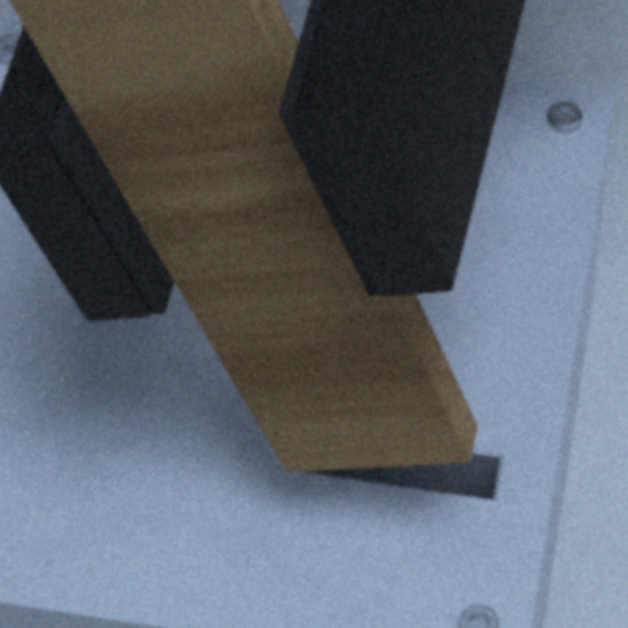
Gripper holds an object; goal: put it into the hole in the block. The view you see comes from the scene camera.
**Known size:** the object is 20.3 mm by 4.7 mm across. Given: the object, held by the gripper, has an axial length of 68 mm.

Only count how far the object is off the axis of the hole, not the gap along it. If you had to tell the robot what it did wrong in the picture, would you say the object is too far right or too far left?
I'd say it's too far left.

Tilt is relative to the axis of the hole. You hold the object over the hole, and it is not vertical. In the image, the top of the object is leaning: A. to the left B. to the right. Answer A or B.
A

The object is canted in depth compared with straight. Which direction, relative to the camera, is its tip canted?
Toward the camera

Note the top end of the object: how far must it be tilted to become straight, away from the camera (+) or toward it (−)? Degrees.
-10°

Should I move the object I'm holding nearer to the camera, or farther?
I should move it farther.

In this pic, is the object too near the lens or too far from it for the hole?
Too near
